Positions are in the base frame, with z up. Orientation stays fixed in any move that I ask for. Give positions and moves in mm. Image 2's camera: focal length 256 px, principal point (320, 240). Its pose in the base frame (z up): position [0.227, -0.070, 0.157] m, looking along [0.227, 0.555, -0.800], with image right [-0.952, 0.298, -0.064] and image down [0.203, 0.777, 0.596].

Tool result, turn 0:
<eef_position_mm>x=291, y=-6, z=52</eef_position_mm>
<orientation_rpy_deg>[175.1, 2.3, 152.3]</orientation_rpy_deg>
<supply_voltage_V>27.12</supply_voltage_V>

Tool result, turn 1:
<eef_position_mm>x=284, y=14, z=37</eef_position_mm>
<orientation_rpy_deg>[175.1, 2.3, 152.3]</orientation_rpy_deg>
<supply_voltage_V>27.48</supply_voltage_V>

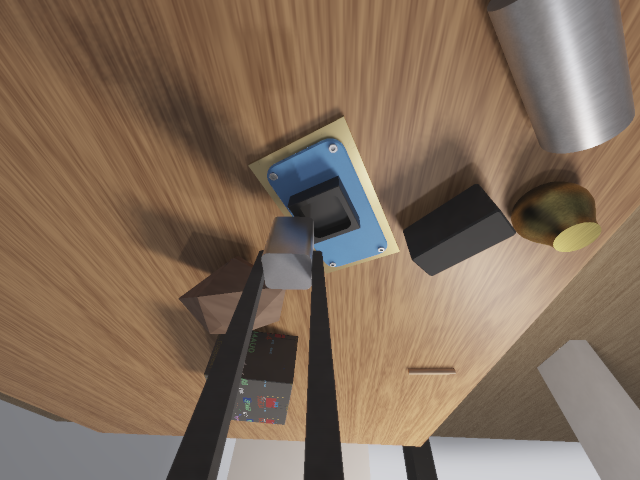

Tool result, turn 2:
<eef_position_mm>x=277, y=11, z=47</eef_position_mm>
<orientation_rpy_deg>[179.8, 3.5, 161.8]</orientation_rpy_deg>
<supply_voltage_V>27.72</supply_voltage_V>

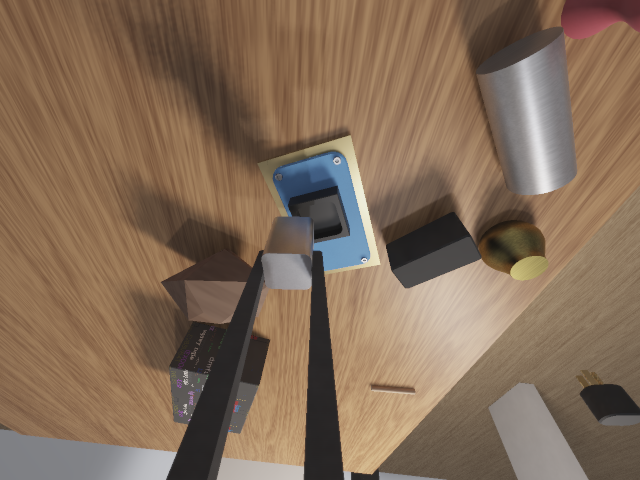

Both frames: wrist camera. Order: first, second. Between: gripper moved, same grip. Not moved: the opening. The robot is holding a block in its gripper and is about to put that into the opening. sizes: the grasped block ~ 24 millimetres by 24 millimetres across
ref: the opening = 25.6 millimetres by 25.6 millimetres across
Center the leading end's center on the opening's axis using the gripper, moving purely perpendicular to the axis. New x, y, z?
x=263, y=15, z=47
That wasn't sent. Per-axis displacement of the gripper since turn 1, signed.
x=-7, y=-3, z=10
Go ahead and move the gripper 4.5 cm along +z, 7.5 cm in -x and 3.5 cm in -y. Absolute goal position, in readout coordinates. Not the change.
x=202, y=-24, z=92
